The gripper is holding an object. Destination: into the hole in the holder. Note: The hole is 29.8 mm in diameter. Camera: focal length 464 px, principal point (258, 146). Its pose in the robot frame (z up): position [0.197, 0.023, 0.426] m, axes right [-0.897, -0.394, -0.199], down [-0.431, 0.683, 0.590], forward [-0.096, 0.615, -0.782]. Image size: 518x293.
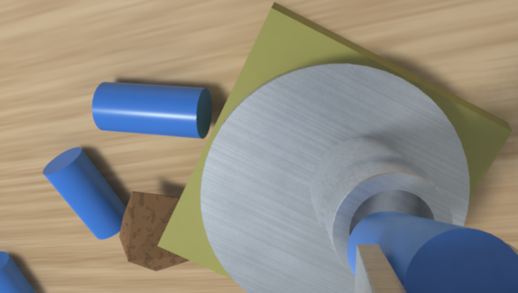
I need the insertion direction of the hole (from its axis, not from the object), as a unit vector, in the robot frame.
[0.00, 0.46, -0.89]

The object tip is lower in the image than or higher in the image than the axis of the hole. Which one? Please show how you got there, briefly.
Leading end at (387, 251), hole at (392, 230)
Gap along the axis ≈ 10.2 mm
Pushed straight in, it lands at (379, 238)
Its miss has a component of 8.3 px toward the bottom of the picture
Scale that way ≈ 2.7 px/mm
Offset = 8.3 / 2.7 = 3.1 mm
Final answer: Lower

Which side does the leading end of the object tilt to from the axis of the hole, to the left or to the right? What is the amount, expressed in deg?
Left, 1°

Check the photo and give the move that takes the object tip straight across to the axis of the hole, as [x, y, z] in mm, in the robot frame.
[-2.5, -4.1, -2.1]

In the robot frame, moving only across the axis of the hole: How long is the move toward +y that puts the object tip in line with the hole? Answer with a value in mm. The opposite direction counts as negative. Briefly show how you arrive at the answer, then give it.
Move to the right ≈ 4.3 mm, along [-0.90, -0.39, -0.20]
Move toward the bottom of the picture ≈ -3.1 mm, along [-0.44, 0.80, 0.41]
y: 4.3 × -0.39 + -3.1 × 0.8 = -4.2 mm
Final answer: -4.2

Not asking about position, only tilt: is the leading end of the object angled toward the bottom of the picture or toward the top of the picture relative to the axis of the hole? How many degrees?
Down, 17°

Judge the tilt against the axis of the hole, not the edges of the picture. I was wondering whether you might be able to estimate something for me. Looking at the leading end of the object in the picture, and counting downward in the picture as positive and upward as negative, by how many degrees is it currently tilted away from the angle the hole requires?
+17°

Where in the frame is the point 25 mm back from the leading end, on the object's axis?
(414, 265)

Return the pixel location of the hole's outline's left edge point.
(349, 230)

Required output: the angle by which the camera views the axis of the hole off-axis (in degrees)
27°

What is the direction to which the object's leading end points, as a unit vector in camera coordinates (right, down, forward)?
[-0.01, 0.07, 1.00]

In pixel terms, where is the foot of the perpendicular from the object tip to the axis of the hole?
(401, 243)

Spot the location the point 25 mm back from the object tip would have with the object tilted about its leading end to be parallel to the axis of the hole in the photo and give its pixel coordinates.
(412, 291)

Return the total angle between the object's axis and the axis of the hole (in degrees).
17°
